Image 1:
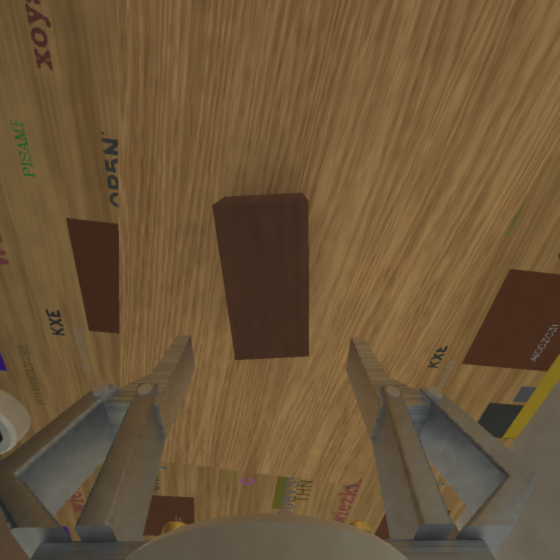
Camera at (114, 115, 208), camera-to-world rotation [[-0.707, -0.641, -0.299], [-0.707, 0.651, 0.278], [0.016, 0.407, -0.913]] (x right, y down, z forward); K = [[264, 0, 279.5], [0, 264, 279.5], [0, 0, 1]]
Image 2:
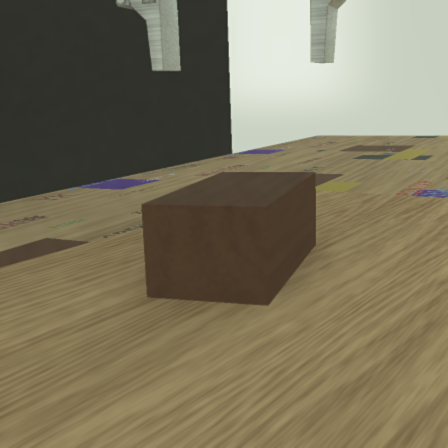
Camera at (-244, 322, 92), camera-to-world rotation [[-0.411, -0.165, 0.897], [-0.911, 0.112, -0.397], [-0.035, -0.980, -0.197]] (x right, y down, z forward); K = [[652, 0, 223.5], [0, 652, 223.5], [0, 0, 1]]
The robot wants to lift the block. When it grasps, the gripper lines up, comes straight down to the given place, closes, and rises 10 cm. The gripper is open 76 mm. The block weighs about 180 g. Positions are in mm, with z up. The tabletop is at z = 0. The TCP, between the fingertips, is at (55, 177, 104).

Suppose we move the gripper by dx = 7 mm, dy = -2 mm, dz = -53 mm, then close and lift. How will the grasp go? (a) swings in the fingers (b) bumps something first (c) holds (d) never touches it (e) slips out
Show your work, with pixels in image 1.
Open fingertips: (209, 291) and (324, 294)
Their height above the table: 51 mm
Way in: clear.
Between the pads: nothing. They close 7 mm short of it.
Answer: d

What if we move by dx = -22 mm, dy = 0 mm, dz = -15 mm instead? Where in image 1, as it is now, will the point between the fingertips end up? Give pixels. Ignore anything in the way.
(299, 357)

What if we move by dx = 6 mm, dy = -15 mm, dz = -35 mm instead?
(282, 293)

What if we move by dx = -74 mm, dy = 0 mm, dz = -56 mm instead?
(340, 358)

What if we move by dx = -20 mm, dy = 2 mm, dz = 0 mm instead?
(296, 377)

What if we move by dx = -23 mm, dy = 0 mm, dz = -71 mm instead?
(294, 308)

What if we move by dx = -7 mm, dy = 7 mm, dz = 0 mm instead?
(271, 368)

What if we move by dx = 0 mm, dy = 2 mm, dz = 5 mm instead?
(268, 362)

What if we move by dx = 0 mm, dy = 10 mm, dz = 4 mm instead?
(256, 370)
